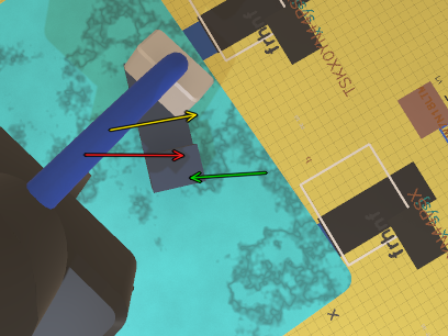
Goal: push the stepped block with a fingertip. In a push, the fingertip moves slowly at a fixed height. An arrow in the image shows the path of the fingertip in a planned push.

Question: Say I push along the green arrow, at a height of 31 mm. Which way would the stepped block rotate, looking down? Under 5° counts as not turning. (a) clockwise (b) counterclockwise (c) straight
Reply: a
